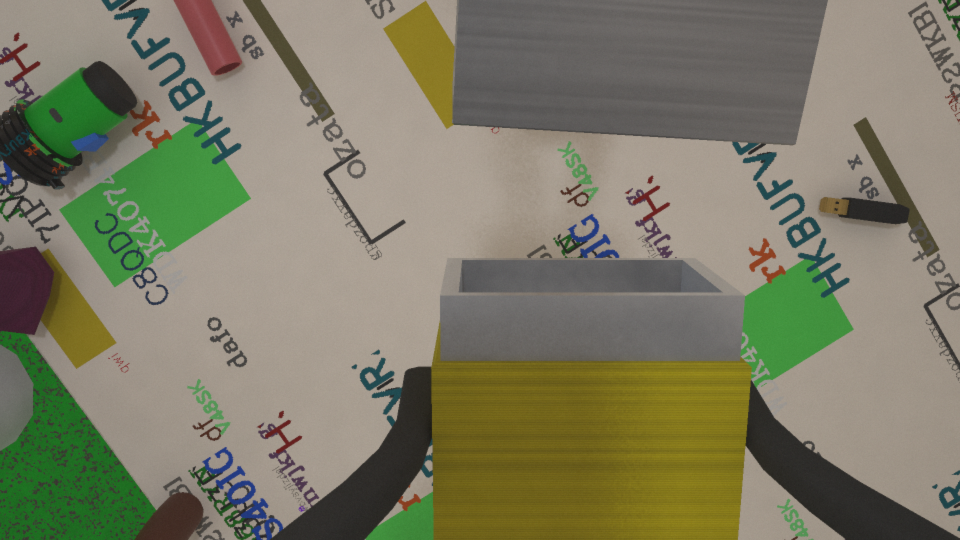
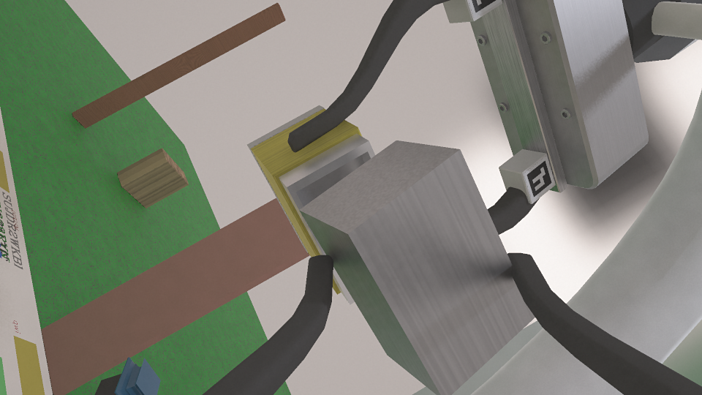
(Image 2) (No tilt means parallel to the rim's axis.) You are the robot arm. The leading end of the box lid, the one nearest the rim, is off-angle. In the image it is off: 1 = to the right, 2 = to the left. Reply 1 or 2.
2
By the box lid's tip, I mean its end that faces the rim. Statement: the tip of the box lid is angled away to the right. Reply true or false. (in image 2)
false
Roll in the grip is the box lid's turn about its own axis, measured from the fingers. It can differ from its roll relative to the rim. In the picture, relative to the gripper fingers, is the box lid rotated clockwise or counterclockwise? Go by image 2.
It's rotated counterclockwise.
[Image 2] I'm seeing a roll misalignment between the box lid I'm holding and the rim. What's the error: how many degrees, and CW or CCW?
2.2° CCW
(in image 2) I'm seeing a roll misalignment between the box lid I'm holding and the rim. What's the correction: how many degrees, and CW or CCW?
2.2° CW
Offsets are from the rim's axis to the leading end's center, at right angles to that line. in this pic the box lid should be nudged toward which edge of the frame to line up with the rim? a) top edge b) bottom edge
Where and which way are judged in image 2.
b
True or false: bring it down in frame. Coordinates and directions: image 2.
True
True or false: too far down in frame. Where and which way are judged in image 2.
False
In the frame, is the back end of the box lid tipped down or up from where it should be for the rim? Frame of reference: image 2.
up
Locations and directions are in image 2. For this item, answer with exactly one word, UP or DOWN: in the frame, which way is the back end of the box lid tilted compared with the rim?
UP
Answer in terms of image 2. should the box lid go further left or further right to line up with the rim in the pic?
further right
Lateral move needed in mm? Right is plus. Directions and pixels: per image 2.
1 mm
